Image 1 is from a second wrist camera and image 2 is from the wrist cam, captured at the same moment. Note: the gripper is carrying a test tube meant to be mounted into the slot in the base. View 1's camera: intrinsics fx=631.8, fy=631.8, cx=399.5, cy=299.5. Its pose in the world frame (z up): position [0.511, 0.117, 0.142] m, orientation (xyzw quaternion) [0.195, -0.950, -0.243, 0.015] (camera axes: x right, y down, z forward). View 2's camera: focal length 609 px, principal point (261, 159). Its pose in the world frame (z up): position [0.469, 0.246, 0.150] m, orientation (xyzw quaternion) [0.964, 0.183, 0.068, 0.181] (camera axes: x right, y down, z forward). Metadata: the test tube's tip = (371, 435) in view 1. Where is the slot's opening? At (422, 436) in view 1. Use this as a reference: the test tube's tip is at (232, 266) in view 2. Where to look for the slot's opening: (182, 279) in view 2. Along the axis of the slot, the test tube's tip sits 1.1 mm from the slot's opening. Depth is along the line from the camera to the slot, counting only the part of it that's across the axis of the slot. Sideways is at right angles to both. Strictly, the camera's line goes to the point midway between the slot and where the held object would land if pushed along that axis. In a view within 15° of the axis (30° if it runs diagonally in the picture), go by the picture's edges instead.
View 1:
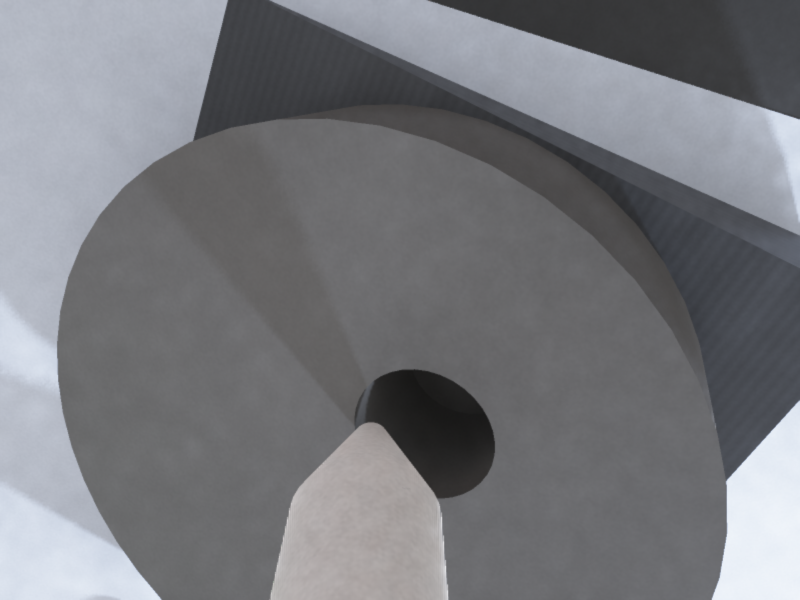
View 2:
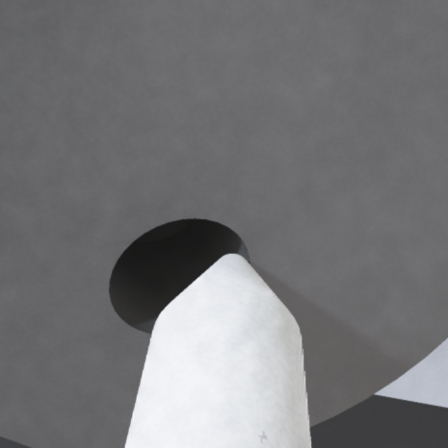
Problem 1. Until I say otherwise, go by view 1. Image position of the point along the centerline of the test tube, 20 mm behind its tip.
(365, 517)
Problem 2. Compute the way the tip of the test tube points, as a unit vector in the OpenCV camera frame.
[0.00, -0.42, 0.91]
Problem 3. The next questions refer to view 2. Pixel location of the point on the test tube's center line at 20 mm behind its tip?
(227, 342)
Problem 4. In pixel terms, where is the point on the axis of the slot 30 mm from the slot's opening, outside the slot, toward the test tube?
(231, 411)
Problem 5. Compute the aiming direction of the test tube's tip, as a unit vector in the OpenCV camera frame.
[0.00, -0.42, 0.91]
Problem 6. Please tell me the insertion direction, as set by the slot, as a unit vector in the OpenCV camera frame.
[-0.34, -0.45, 0.82]
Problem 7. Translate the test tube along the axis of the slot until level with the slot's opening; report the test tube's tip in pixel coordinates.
(230, 263)
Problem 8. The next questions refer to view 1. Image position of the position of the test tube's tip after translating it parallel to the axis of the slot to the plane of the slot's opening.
(373, 432)
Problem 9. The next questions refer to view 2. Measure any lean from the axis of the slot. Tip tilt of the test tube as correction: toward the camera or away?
As correction, the tip should be tilted 9° toward the camera.
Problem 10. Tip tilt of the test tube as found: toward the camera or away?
As found, the tip is tilted 9° away from the camera.
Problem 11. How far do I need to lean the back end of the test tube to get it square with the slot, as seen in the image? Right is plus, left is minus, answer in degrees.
18°
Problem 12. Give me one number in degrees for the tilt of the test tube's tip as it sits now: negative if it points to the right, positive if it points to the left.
-18°
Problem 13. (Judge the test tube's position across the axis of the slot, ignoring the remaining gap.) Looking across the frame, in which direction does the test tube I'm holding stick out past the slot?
To the right.
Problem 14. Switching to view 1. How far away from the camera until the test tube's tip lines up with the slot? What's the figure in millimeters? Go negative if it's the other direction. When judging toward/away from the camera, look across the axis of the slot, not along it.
-5
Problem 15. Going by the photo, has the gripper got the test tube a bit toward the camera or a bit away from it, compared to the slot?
A bit away from the camera, 5 mm.
